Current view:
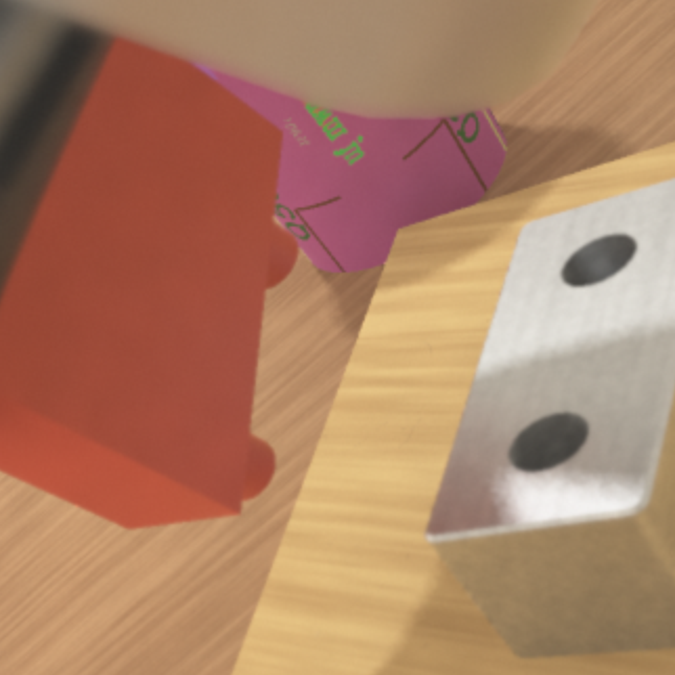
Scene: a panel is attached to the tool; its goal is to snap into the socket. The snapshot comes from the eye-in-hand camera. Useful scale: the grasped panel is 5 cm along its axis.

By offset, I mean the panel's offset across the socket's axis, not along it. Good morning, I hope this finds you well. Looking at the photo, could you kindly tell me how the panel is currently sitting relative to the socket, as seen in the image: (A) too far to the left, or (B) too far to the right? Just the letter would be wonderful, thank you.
A

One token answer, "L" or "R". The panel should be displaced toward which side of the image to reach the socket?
R

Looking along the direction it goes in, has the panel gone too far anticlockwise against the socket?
No

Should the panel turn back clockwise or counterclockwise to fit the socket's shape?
counterclockwise

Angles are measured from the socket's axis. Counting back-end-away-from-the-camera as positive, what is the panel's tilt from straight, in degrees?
-18 degrees

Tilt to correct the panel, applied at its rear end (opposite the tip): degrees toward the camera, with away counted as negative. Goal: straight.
-18°

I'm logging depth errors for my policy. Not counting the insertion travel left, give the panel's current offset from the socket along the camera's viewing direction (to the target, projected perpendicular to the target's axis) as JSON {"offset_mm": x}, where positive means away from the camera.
{"offset_mm": 14.4}

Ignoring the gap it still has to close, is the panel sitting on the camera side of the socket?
No

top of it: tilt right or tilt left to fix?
right

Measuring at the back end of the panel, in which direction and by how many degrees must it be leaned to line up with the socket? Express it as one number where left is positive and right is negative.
-12°

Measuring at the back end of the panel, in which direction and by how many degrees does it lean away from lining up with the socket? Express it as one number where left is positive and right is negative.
+12°
